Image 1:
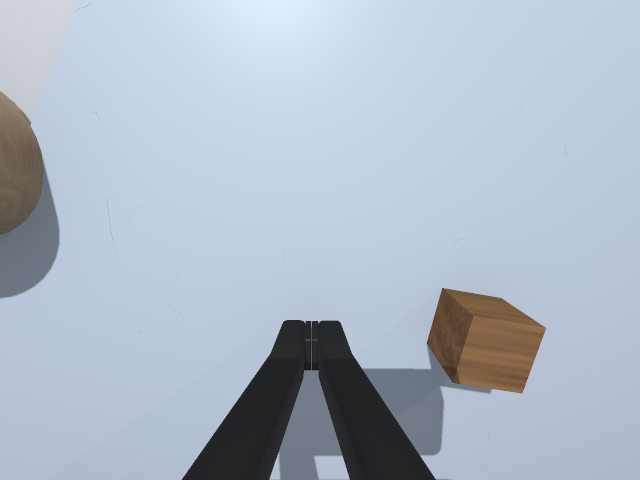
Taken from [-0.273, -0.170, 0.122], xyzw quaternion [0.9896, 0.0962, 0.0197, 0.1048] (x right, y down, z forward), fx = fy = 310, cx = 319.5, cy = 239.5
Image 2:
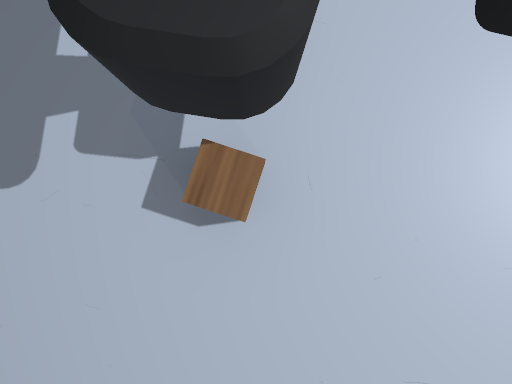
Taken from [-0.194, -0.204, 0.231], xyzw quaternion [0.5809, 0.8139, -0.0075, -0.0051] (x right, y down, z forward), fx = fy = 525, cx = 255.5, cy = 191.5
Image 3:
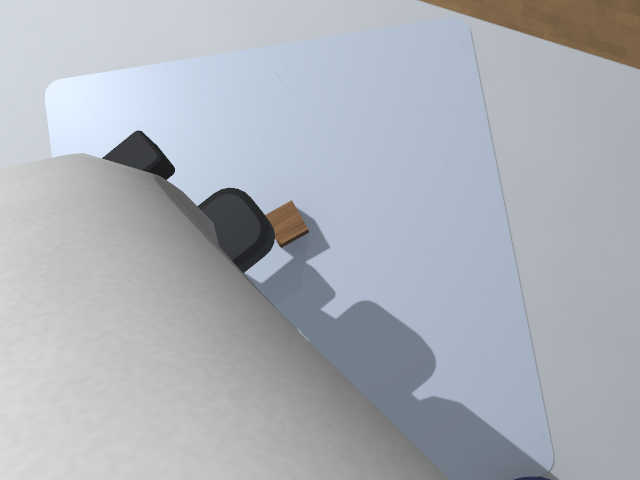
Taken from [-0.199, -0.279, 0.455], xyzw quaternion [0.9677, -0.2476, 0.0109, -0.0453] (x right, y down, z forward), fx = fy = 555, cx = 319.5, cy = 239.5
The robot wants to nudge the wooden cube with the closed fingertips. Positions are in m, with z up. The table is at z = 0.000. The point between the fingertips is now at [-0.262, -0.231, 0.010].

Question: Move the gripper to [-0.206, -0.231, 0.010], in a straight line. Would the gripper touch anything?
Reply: Yes

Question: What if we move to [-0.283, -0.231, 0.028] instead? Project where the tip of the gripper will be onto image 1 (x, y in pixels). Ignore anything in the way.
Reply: [248, 350]
